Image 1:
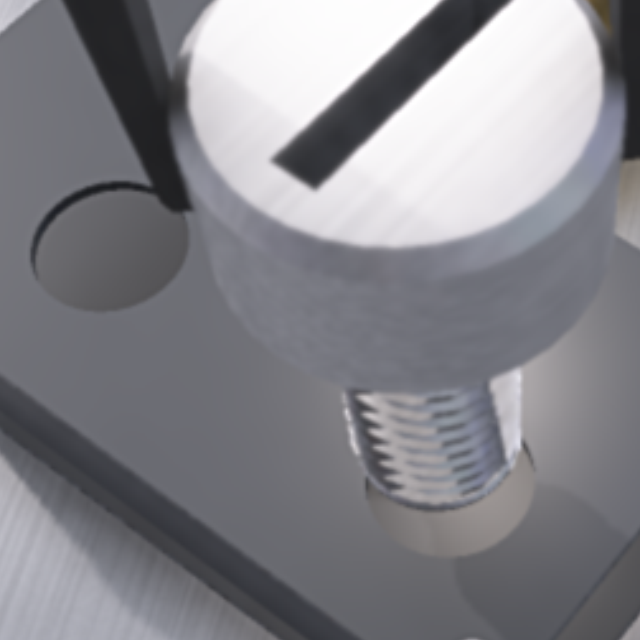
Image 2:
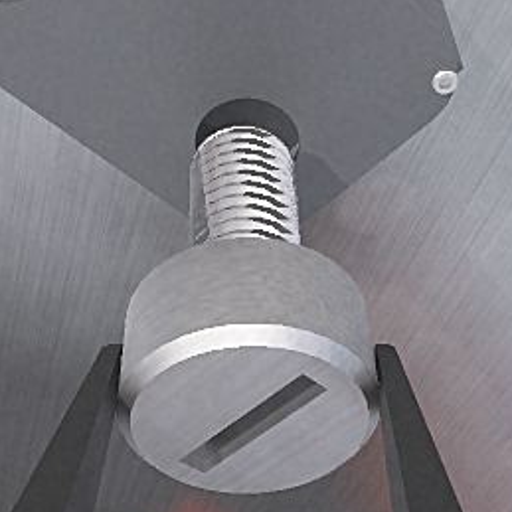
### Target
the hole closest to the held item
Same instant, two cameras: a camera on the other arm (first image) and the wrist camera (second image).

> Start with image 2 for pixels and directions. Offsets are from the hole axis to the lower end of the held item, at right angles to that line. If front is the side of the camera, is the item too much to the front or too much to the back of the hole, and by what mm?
Too much to the front, 1 mm.
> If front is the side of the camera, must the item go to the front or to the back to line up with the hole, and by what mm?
To the back, 1 mm.
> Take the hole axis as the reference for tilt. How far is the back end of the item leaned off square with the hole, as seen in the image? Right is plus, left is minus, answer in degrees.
1.7°
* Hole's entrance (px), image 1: [450, 479]
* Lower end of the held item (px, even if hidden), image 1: [437, 440]
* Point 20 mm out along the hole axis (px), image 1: [437, 398]
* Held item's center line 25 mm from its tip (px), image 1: [424, 325]
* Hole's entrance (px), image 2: [247, 144]
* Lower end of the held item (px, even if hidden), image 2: [242, 166]
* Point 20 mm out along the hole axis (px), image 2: [246, 206]
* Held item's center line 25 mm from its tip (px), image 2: [245, 251]
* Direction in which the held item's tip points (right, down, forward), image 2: [-0.05, -0.71, 0.70]
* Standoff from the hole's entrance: 9 mm
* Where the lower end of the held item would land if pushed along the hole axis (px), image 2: [243, 140]
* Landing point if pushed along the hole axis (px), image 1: [443, 473]
